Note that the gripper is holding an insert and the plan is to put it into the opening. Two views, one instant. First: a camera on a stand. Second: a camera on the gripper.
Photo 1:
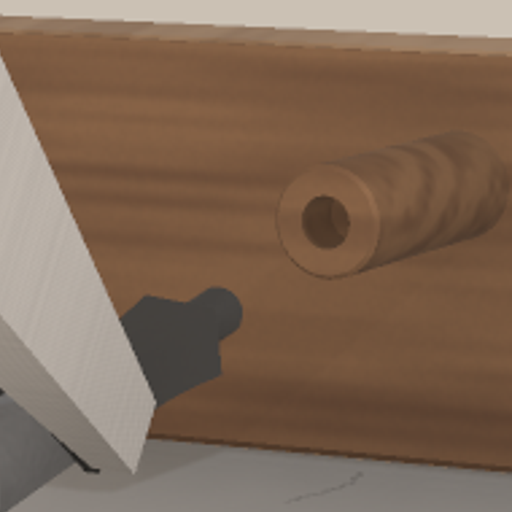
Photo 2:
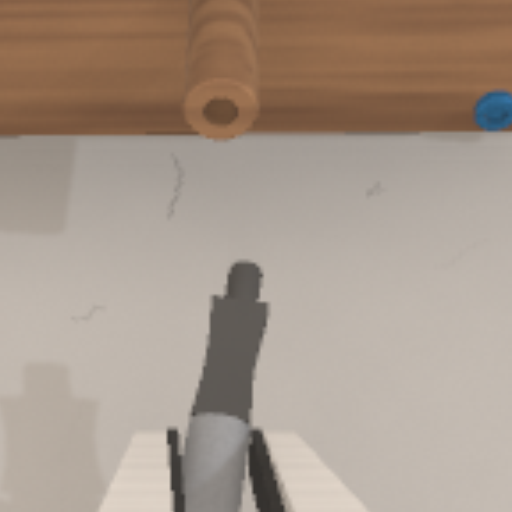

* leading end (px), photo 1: (225, 307)
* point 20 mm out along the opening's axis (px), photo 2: (218, 213)
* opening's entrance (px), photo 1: (325, 222)
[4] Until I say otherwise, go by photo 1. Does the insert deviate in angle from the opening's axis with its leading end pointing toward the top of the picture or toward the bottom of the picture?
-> up
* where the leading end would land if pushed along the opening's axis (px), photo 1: (362, 265)
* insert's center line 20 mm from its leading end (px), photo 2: (222, 413)
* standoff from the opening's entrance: 26.2 mm
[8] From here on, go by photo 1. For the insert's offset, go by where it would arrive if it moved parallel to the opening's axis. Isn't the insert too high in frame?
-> No
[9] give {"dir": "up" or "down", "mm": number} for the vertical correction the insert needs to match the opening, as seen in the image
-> {"dir": "up", "mm": 4.6}
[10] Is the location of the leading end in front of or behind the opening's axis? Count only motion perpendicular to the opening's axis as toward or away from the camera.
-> in front
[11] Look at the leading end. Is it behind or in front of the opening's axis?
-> in front
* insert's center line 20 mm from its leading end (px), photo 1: (82, 400)
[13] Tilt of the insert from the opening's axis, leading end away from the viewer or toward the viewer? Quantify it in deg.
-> 12° toward
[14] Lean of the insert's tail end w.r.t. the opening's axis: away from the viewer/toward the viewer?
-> away
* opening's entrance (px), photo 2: (220, 112)
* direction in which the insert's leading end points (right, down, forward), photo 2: [0.18, -0.92, 0.36]
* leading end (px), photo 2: (246, 268)
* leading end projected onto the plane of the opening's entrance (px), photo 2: (246, 133)
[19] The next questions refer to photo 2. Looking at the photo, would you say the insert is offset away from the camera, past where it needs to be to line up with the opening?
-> Yes
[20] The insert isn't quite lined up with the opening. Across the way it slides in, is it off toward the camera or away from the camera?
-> away
